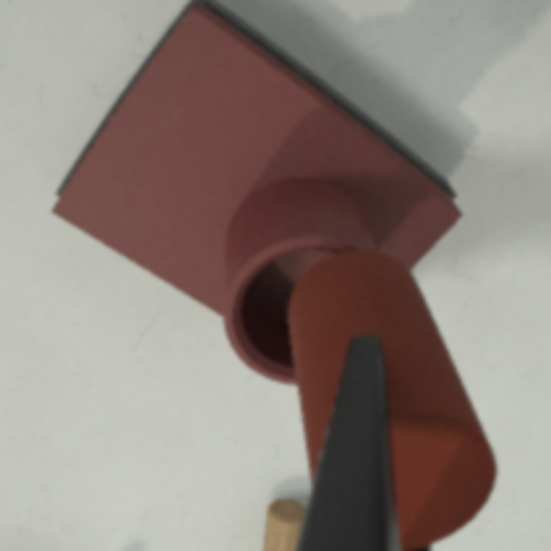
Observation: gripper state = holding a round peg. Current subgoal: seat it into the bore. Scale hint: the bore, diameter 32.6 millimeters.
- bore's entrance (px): [309, 316]
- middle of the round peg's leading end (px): [356, 311]
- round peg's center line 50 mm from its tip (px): [395, 449]
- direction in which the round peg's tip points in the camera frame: [-0.18, -0.60, 0.78]
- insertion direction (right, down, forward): [-0.18, -0.60, 0.78]
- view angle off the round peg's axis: 30°
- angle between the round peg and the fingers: 11°
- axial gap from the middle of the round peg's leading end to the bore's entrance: 3 mm
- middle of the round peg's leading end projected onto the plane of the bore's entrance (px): [354, 304]
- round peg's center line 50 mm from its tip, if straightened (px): [395, 449]

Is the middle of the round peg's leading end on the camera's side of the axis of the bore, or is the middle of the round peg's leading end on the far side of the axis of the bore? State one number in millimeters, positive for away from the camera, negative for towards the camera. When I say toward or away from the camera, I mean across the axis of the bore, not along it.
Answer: 0
